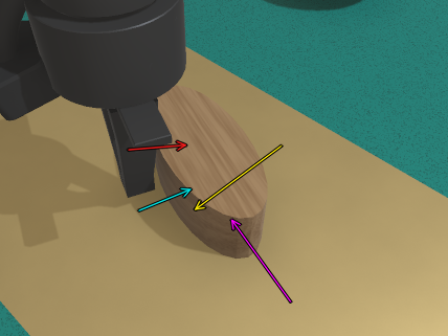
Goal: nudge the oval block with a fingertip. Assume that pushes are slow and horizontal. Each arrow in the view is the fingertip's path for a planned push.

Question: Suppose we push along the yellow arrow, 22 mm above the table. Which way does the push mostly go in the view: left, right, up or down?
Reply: left

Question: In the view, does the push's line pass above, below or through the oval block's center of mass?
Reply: Below it

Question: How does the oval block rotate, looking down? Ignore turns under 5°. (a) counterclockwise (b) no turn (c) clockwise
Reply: c
